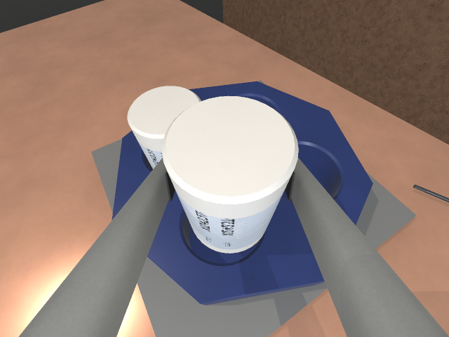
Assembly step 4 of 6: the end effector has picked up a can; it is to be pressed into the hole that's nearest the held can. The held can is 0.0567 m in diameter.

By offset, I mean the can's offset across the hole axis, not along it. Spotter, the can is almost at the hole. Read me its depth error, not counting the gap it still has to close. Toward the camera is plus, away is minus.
-1.8 mm
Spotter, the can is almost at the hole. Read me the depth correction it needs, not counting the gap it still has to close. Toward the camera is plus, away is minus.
+1.8 mm
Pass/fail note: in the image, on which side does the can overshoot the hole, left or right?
Right
